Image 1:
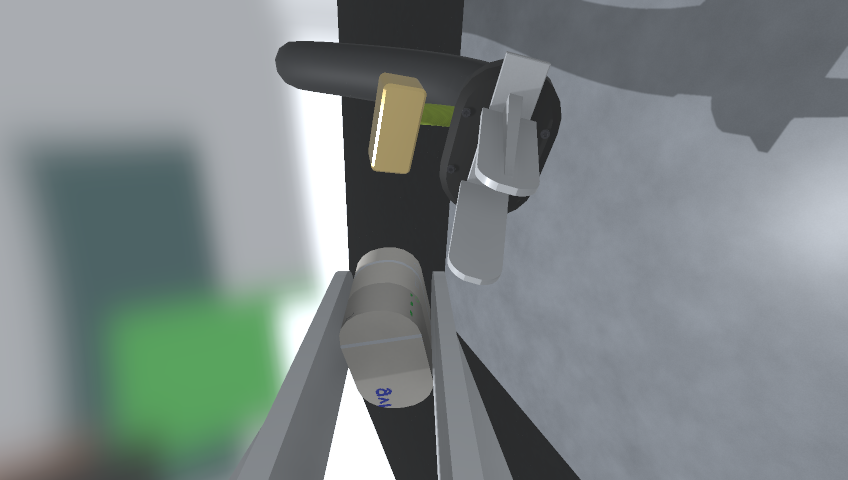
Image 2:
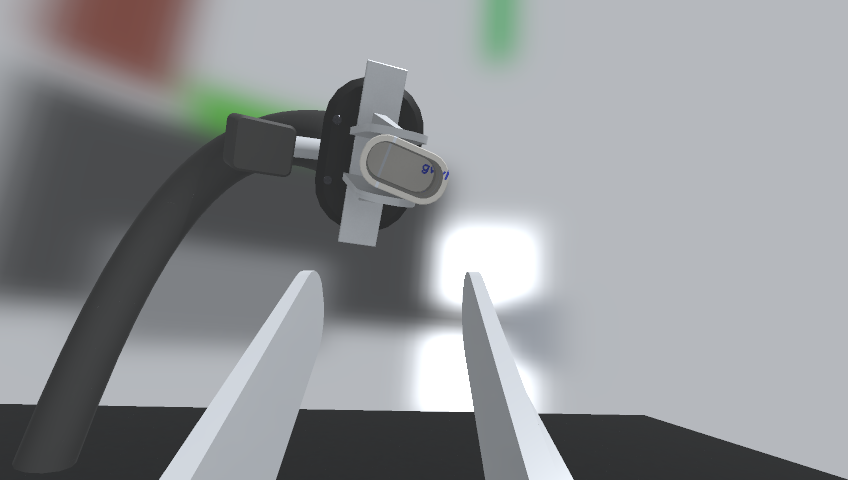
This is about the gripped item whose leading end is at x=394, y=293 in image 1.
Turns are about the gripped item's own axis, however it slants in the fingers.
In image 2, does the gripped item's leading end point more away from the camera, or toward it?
toward
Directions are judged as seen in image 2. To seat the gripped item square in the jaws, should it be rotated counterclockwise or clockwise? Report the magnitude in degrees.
counterclockwise, 11 degrees
